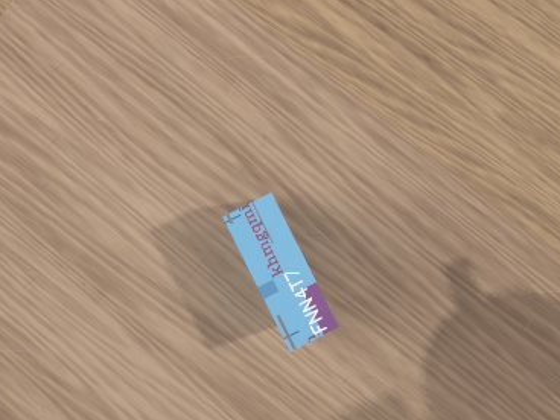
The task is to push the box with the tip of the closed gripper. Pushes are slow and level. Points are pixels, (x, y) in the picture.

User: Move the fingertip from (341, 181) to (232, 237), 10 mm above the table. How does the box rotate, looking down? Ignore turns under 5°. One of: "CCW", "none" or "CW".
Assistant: CCW
